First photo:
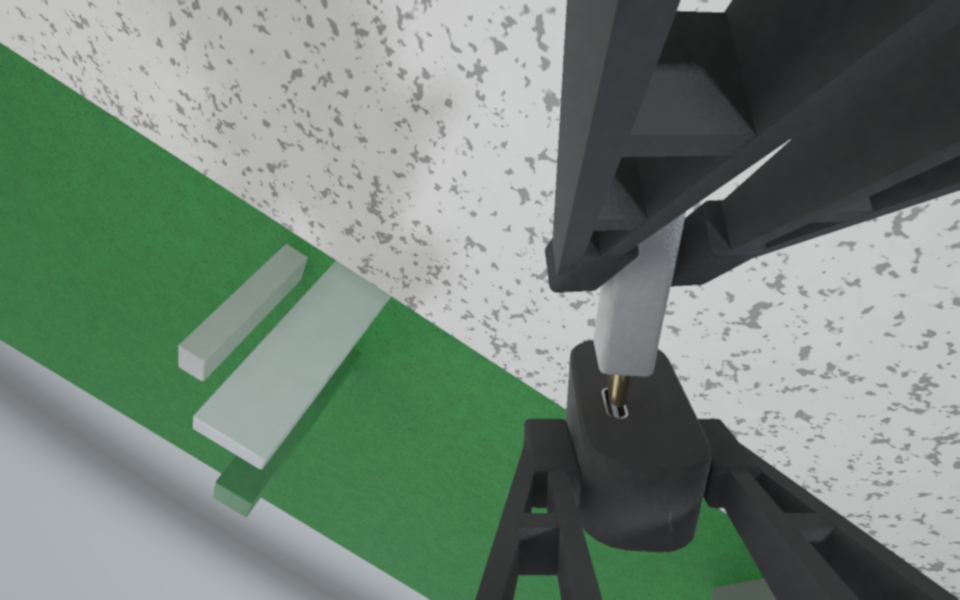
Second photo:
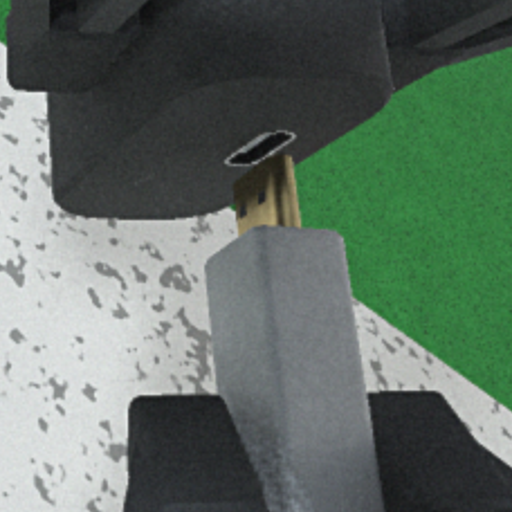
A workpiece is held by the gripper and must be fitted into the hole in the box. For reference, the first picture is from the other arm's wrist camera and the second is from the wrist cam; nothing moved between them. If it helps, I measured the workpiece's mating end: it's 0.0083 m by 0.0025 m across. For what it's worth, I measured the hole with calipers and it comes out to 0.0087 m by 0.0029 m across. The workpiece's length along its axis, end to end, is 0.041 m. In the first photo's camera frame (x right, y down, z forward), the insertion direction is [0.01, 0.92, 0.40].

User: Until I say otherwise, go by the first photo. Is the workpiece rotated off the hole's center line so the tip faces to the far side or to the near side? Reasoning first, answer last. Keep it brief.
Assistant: Tip at [615, 392]
20 mm back along its center line: [633, 286]
If it were straight, that would be at [627, 283]
The difference has a component of 2.5 px to the near side
At about 2.33 px/mm, that's 2.5 / 2.33 = 1.1 mm
Its back end leans asin(1.1 / 20) = 3° that way, so its tip points to the far side
So: Far side

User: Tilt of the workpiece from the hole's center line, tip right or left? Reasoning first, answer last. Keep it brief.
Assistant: Tip at [615, 392]
20 mm back along its center line: [633, 286]
If it were straight, that would be at [627, 283]
The difference has a component of 6.3 px right
At about 6.74 px/mm, that's 6.3 / 6.74 = 0.9 mm
Its back end leans asin(0.9 / 20) = 3° that way, so its tip points left
So: Left

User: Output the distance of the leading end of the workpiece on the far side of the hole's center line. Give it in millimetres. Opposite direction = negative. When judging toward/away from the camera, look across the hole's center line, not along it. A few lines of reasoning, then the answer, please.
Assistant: The first photo: tip at [615, 392], hole at [614, 402]
The second photo: tip at [261, 170], hole at [259, 148]
Let g be the gap along the axis, d the offset away from the first photo's camera, and s the offset to the right in the first photo
s ≈ 0.0 mm
In the first photo it looks 1.7 mm out along the axis: 0.84 g + 0.55 d = 1.7
In the second photo it looks -0.1 mm across the axis (right is positive): -0.65 d - 0.76 s = -0.1
Solving: g = 1.9 mm, d = 0.2 mm
So: 0.2

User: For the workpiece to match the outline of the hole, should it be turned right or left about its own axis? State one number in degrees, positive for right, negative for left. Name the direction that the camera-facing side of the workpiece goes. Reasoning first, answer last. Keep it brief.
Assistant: Across its tip, its midline runs from [607, 392] to [622, 393]
Matched to the hole, that would run from [607, 392] to [622, 393]
So it's rolled about 0°
So: 0

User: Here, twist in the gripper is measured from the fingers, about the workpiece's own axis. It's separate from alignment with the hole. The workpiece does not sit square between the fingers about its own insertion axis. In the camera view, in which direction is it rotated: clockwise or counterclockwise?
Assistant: Clockwise

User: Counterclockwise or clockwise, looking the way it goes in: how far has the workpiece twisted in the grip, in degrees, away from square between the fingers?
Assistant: clockwise, 14 degrees
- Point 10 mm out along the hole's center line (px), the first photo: [620, 351]
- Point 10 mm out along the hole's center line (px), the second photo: [273, 259]
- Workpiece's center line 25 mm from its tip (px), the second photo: [297, 463]
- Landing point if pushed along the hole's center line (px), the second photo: [258, 149]
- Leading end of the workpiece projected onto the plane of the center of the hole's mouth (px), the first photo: [614, 402]
